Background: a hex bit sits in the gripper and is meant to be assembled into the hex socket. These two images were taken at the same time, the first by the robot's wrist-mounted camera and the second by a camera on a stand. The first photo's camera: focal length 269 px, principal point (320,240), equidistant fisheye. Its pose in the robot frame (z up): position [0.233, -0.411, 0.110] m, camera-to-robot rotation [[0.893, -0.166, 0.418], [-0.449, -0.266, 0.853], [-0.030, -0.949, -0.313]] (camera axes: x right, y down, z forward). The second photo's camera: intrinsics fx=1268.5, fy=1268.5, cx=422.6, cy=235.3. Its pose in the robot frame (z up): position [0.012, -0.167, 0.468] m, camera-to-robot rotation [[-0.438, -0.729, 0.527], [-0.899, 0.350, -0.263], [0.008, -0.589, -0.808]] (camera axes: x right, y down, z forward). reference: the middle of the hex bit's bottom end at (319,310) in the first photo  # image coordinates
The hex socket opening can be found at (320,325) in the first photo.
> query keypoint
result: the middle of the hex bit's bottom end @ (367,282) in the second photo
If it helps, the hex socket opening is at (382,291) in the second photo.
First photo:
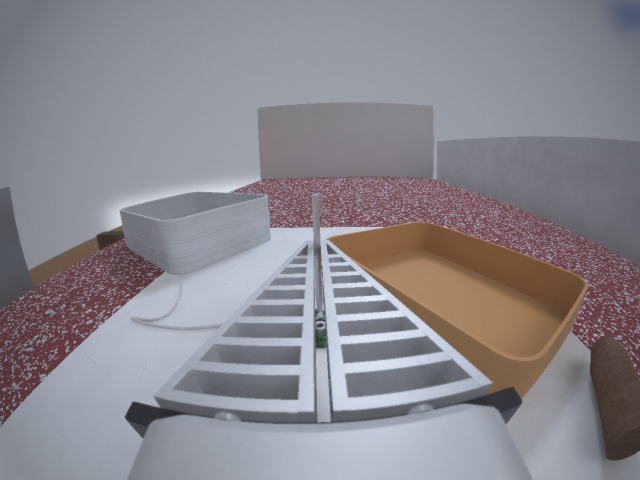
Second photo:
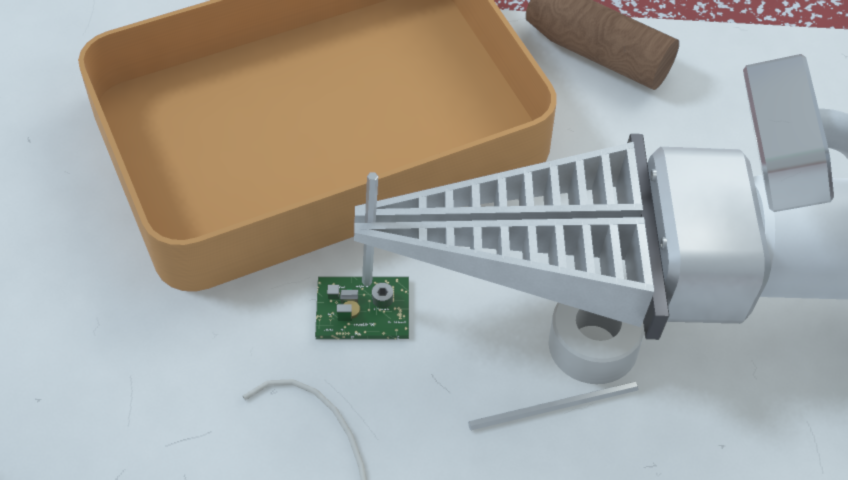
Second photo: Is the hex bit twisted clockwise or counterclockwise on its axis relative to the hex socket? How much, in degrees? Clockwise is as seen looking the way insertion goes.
Hard to tell from this view: probably between 20 deg clockwise and 9 deg counterclockwise. A closer look or another angle would help.
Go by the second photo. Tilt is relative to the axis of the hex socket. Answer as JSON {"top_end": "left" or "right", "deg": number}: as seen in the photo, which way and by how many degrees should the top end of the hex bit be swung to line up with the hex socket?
{"top_end": "left", "deg": 3}
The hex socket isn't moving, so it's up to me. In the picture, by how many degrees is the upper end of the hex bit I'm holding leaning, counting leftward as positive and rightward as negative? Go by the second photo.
-3°
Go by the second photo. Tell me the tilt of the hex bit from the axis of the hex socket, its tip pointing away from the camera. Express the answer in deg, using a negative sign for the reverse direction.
0
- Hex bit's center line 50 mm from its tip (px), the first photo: (316,235)
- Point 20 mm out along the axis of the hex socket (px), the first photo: (319,297)
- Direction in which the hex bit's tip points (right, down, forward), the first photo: [0.03, 0.93, 0.37]
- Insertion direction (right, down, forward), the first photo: [0.03, 0.95, 0.31]
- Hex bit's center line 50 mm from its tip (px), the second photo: (370,212)
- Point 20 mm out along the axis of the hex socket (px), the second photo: (381,265)
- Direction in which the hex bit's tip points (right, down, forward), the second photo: [-0.07, 0.59, 0.81]
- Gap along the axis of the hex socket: 7 mm
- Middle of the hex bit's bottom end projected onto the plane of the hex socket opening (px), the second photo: (367,291)
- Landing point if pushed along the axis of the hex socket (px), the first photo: (319,319)
